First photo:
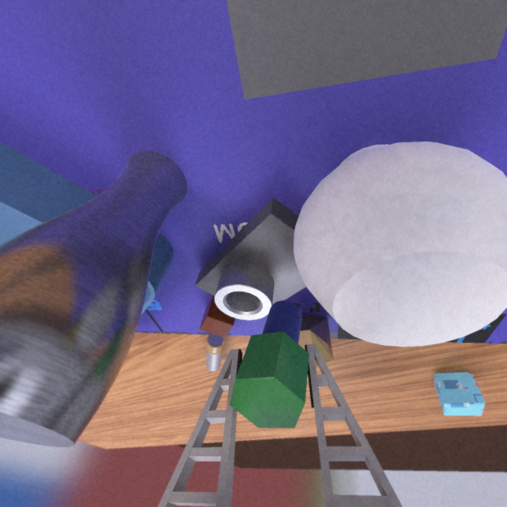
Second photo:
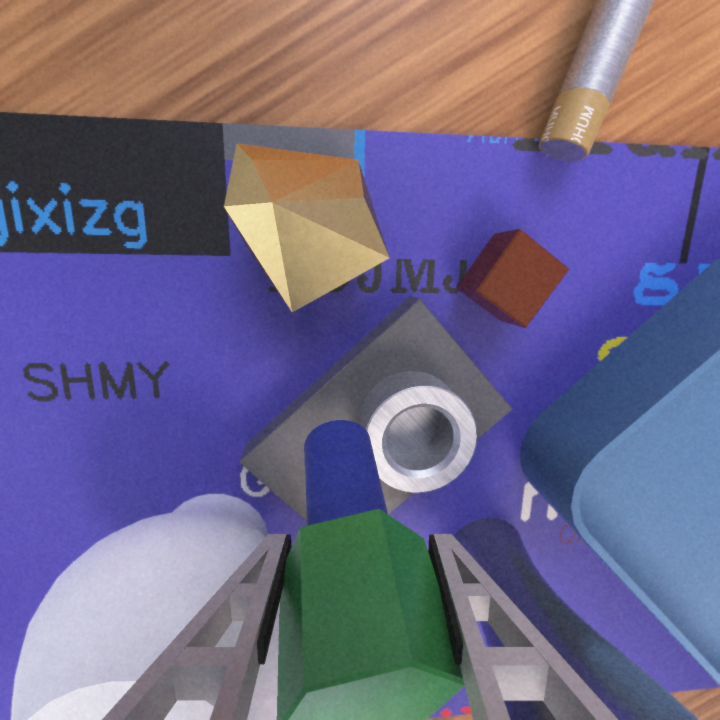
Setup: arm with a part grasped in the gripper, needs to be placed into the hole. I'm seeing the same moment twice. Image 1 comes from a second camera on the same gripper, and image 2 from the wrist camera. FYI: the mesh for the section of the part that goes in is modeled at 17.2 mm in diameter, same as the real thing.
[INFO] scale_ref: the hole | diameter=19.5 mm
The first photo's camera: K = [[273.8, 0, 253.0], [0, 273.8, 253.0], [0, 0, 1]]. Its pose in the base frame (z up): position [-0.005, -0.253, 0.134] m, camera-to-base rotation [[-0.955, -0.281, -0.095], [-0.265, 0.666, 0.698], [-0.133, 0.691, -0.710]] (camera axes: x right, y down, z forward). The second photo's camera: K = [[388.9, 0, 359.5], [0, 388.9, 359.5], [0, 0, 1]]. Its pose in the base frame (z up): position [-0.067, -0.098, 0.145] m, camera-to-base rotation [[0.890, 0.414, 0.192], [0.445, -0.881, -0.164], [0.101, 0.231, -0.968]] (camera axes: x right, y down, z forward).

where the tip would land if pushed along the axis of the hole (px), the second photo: (336, 437)
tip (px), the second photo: (337, 445)
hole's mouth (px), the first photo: (242, 303)
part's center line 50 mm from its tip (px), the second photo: (369, 681)
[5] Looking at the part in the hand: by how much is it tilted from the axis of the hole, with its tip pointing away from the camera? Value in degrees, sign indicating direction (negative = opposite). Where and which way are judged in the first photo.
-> 18
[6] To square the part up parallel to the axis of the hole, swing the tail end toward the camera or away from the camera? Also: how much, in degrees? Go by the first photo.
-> away, 18°
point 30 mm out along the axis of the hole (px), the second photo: (459, 505)
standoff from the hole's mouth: 4.9 mm
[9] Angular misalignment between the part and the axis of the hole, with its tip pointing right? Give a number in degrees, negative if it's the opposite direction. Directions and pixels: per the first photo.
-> 7
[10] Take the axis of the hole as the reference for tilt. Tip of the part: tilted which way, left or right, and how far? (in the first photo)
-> 7° to the right
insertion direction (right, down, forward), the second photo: [-0.10, -0.23, 0.97]
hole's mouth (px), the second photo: (421, 441)
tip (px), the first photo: (285, 314)
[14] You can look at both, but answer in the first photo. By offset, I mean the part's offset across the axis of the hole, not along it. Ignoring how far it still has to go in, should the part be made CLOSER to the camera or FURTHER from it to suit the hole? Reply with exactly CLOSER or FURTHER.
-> FURTHER
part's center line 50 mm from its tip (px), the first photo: (267, 397)
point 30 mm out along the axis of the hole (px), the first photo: (232, 355)
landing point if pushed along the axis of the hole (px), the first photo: (286, 306)
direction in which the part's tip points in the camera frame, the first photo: [0.24, -0.41, 0.88]
